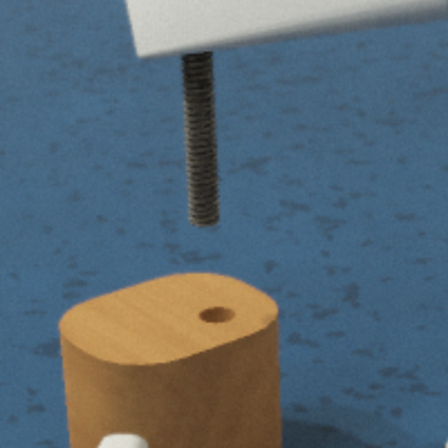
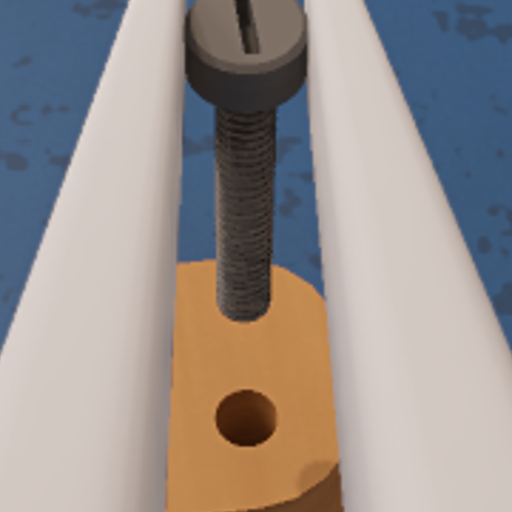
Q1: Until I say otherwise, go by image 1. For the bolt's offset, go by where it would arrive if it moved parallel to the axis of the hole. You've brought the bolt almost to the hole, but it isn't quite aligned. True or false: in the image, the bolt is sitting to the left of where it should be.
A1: True
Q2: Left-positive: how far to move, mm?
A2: -1.3 mm
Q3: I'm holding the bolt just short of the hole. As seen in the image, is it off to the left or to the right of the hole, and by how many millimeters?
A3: To the left, 1.3 mm
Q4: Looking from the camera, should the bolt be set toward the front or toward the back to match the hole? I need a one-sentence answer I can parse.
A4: It should be set toward the front.
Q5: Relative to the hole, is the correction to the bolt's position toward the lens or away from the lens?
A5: Toward the lens
